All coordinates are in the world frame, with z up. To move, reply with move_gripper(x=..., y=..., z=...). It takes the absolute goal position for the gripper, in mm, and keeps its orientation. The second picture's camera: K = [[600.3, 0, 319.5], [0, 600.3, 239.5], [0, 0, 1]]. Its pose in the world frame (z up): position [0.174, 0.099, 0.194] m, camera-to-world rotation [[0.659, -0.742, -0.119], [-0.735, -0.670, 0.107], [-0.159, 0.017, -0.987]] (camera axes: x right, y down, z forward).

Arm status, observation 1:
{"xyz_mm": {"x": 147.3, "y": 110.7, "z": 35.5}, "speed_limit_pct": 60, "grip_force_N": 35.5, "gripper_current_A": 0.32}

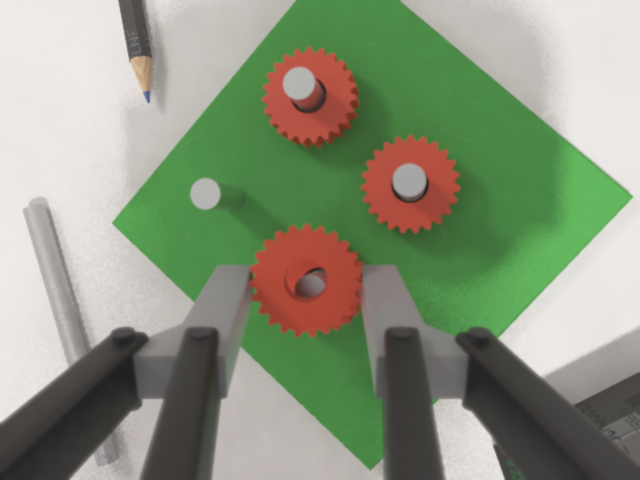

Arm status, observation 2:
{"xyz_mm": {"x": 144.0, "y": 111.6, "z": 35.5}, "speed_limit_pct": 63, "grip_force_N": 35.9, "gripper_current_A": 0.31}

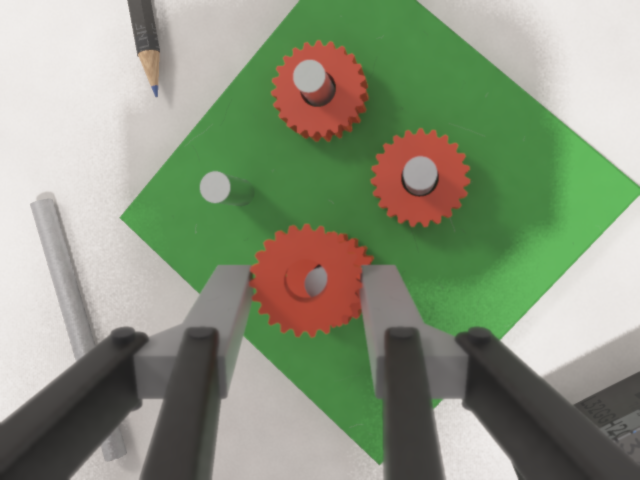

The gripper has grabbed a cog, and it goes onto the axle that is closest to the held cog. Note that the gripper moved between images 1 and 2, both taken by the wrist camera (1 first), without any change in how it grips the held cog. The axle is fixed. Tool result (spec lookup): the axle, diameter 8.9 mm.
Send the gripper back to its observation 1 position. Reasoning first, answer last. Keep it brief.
Now at {"x": 144.0, "y": 111.6, "z": 35.5}
Move by {"x": 3.3, "y": -0.9, "z": 0.0}
x: 144.0 + 3.3 = 147.3
y: 111.6 - 0.9 = 110.7
z: 35.5 + 0.0 = 35.5
Answer: move_gripper(x=147.3, y=110.7, z=35.5)
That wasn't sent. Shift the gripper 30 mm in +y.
move_gripper(x=144.0, y=141.6, z=35.5)
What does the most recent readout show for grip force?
35.9 N
